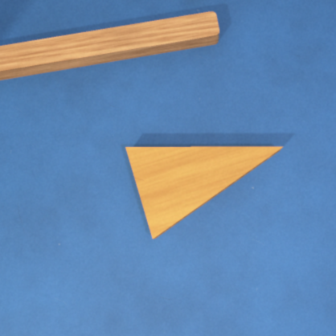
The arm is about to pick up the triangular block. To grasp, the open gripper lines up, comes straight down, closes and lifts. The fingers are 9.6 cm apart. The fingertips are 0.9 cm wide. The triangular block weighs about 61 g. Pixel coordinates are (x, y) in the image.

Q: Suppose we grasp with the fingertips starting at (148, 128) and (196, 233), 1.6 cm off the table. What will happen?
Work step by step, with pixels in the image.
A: Way in: clear.
The fingers overlap it by 0.5 cm from their tips.
Width at the pads: 6.3 cm
Once gripped, the pads press on it about 20° from head-on.
Weight: about 61 g
Center of mass: (188, 178), 1.4 cm horizontally from the middle of where it's gripped
The pads can hold that.
Answer: It's held firmly, and lifts cleanly.
